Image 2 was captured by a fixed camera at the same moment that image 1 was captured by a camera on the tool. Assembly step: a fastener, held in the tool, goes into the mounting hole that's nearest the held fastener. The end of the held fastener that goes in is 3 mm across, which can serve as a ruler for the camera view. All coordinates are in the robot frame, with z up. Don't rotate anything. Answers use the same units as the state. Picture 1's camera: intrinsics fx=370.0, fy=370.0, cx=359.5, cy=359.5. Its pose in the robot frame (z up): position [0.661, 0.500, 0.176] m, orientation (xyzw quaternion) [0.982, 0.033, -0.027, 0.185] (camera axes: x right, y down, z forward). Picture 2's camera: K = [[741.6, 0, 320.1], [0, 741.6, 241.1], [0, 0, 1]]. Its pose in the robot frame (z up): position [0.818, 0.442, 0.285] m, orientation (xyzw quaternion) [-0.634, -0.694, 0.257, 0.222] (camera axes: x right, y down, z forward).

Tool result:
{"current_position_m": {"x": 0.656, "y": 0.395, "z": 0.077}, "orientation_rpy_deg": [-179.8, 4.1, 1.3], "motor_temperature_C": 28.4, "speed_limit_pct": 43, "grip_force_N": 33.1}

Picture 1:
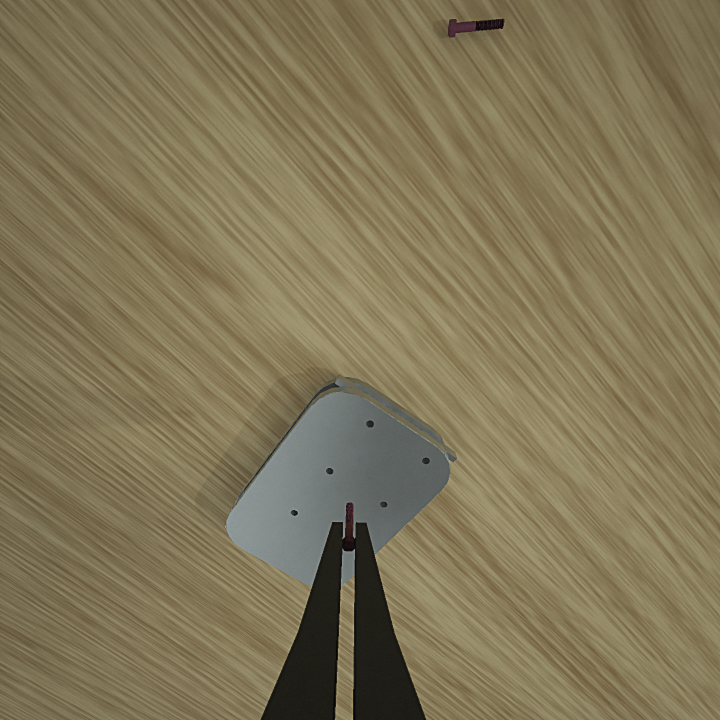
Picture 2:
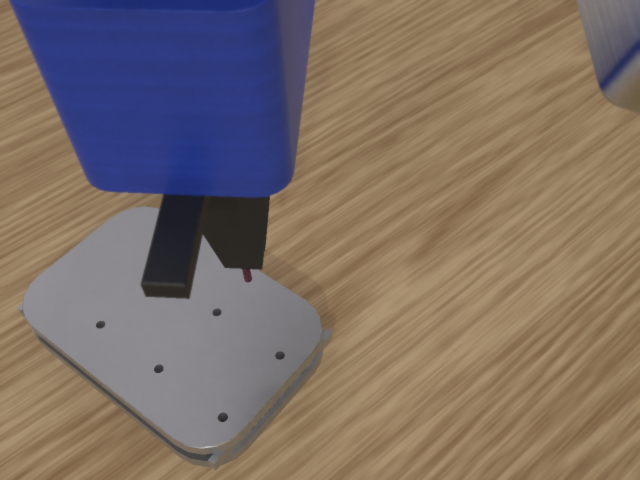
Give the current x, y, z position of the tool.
{"x": 0.656, "y": 0.395, "z": 0.077}
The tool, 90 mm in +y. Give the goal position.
{"x": 0.656, "y": 0.485, "z": 0.077}
